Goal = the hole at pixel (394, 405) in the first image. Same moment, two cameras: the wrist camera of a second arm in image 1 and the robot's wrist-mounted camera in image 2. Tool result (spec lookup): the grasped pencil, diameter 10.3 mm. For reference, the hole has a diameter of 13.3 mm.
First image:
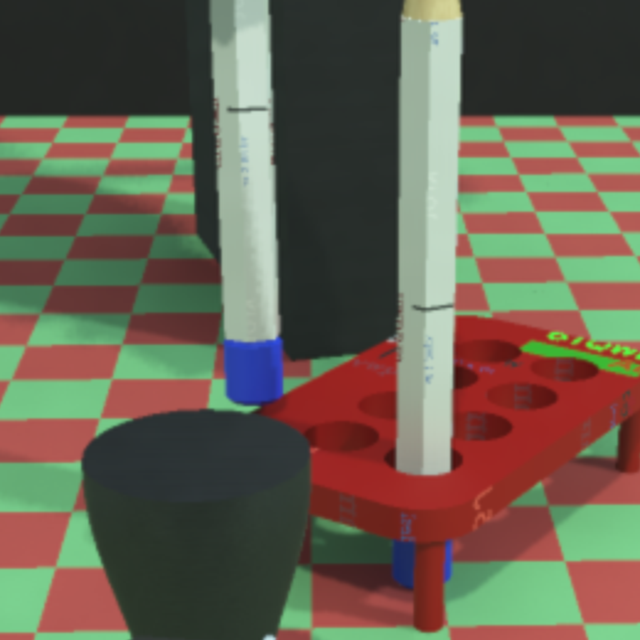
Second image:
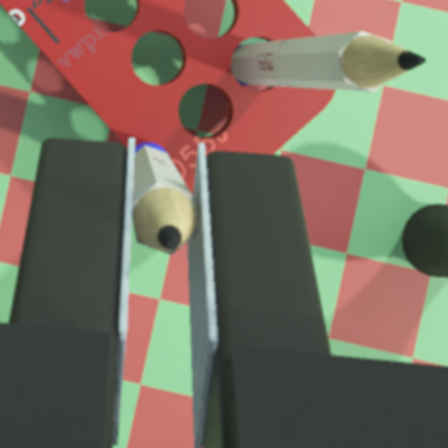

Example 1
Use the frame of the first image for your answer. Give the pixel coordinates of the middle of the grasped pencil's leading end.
x=254, y=399
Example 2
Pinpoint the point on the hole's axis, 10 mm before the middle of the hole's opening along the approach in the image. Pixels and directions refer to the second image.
x=165, y=57
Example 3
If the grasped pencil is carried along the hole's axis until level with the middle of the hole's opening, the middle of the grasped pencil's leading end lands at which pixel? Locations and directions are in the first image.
x=255, y=412
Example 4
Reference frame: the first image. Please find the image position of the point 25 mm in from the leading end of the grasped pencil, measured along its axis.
x=249, y=261
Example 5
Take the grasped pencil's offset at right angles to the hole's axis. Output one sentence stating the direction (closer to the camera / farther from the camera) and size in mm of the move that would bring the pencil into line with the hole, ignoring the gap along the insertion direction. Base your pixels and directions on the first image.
Move it 2.8 mm farther from the camera.
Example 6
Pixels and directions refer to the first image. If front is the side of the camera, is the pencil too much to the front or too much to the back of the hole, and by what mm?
Too much to the front, 2.8 mm.
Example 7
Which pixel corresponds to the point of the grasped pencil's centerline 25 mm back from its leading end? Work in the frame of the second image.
x=150, y=173
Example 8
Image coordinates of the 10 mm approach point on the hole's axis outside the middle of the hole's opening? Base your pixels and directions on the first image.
x=394, y=353
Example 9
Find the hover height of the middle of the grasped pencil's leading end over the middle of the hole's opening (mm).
2.4
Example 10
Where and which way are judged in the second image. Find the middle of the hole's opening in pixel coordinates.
x=158, y=57
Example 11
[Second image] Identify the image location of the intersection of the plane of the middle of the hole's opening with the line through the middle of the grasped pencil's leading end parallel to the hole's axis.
x=146, y=162
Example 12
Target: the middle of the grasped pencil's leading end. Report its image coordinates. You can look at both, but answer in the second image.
x=147, y=163
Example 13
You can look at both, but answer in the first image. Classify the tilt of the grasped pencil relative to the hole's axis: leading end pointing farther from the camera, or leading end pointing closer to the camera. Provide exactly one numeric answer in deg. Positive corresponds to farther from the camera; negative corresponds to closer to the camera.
-6
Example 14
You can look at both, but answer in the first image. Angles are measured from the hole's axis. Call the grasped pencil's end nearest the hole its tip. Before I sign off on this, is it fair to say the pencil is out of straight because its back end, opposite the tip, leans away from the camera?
Yes
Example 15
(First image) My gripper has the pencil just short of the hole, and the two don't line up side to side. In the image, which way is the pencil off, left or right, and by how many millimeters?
Left, 25.2 mm
